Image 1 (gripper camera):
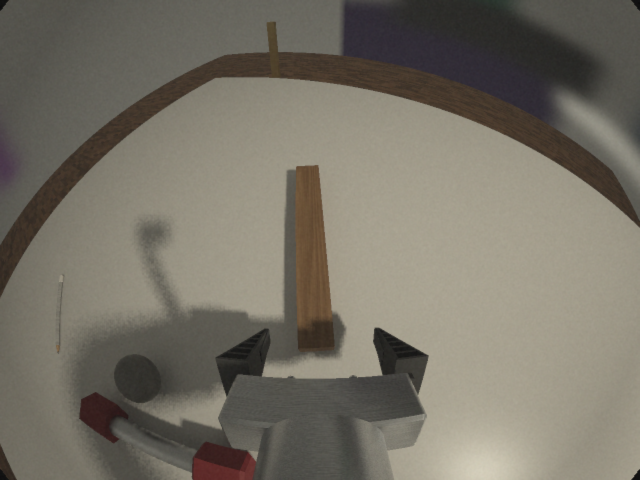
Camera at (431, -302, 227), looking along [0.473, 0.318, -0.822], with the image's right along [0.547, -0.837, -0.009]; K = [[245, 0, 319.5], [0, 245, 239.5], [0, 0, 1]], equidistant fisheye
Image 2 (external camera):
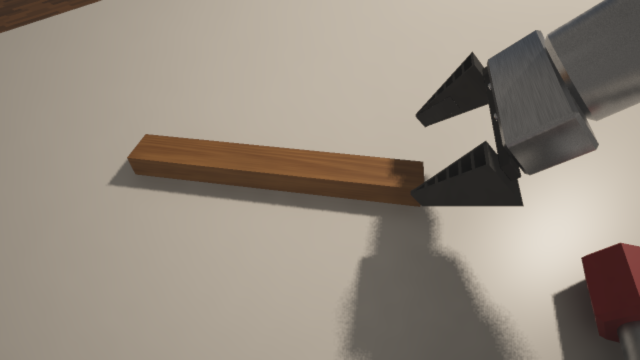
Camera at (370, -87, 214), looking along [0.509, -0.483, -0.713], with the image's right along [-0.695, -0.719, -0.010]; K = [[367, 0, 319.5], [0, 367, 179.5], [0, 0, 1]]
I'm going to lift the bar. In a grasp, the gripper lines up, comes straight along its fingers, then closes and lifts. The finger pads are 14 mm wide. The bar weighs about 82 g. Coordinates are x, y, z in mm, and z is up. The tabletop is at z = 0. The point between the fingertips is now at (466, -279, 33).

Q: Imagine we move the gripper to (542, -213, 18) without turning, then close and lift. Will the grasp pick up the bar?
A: Yes

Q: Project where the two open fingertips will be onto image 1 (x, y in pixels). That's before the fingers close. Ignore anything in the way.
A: (269, 243) and (348, 243)

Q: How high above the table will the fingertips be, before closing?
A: 18 mm

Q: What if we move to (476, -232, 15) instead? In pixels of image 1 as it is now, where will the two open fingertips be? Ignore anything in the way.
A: (242, 302) and (330, 303)

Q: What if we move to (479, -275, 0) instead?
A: (281, 329) and (369, 328)
